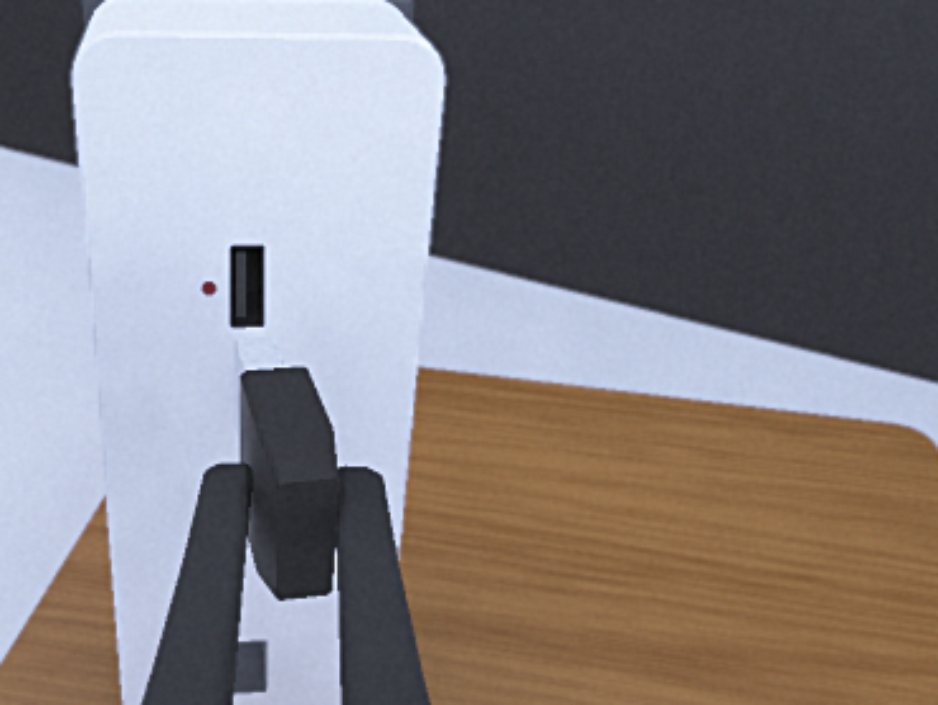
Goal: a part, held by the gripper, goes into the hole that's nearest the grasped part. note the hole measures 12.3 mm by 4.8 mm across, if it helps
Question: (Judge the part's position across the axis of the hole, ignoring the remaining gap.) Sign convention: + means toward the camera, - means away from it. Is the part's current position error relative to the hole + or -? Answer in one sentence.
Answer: The error is -.
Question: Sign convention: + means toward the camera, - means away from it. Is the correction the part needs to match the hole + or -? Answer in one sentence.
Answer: The correction is +.
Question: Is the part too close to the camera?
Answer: No.
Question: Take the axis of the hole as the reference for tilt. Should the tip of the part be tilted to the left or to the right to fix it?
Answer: The tip should be tilted to the right.
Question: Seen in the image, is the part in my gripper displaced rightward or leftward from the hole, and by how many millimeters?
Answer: Leftward, 1 mm
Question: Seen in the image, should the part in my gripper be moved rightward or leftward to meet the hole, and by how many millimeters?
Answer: Rightward, 1 mm
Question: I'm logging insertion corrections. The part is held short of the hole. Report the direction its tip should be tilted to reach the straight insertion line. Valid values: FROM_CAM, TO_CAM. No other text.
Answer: FROM_CAM
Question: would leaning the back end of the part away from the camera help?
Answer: no
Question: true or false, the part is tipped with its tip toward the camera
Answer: true
